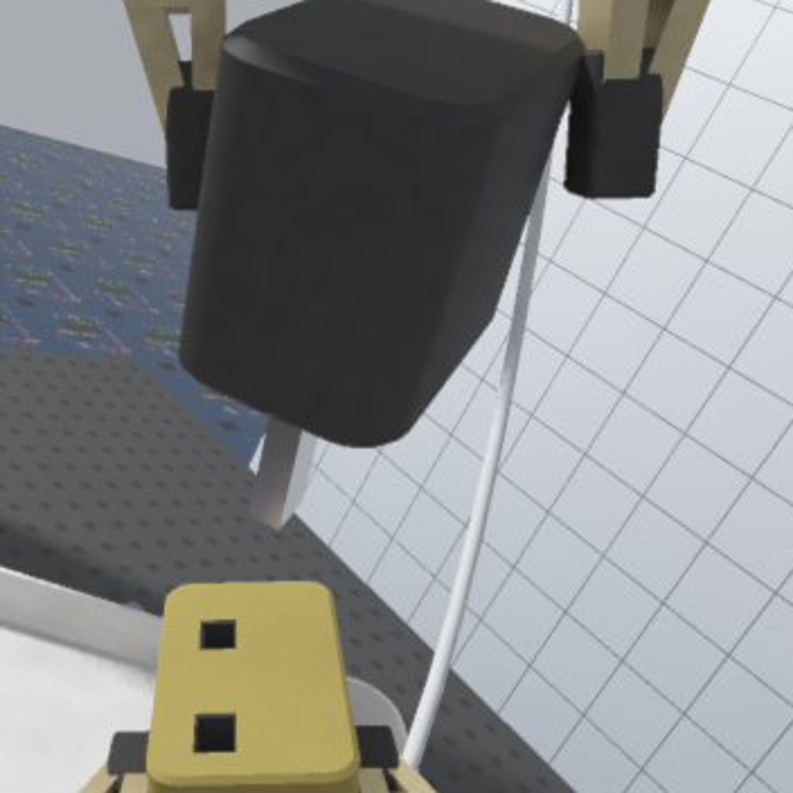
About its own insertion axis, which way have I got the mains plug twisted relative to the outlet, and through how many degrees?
Clockwise, through 28 degrees.
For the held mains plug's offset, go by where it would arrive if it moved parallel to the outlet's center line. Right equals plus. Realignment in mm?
-13.0 mm
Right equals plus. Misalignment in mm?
13.0 mm
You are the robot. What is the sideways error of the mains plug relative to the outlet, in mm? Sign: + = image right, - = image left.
+13.0 mm
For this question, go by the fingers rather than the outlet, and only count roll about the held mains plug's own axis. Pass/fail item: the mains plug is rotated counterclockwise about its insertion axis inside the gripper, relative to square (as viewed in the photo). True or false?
False
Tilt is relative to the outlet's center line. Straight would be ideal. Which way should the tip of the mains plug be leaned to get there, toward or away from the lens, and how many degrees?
Toward the lens, 15°
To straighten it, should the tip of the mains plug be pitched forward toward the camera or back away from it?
The tip should be pitched forward toward the camera.
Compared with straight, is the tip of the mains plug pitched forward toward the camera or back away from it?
The tip is pitched back away from the camera.
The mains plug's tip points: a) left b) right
a
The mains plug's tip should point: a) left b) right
b
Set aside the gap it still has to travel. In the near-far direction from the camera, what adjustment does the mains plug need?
Move it nearer the camera.
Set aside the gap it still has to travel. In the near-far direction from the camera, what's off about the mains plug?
It's too far from the camera.
